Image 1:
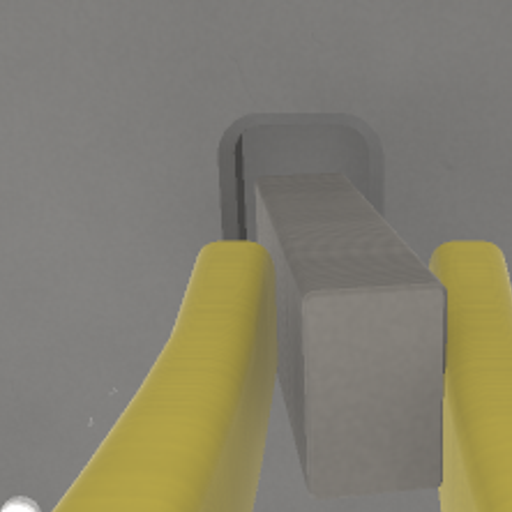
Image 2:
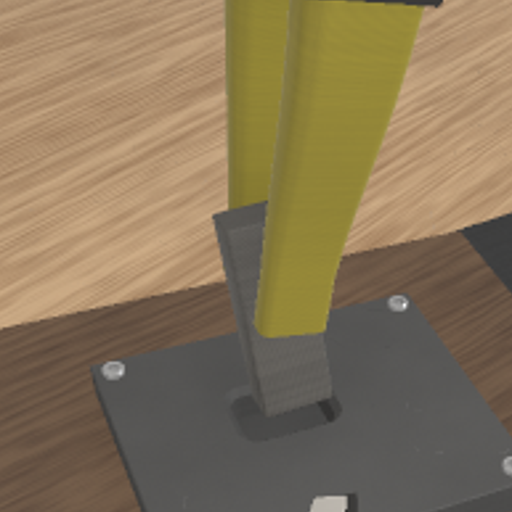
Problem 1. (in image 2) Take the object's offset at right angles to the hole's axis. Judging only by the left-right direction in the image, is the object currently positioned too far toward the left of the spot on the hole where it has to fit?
No

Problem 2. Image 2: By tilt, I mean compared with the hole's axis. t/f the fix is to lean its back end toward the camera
true

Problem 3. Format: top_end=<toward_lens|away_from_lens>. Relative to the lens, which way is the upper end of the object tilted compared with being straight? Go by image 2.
top_end=away_from_lens

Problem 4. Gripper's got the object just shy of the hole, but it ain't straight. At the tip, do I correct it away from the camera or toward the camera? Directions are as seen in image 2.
Away

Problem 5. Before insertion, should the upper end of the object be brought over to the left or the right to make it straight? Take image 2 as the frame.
right

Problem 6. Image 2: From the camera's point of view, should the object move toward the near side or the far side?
Toward the near side.
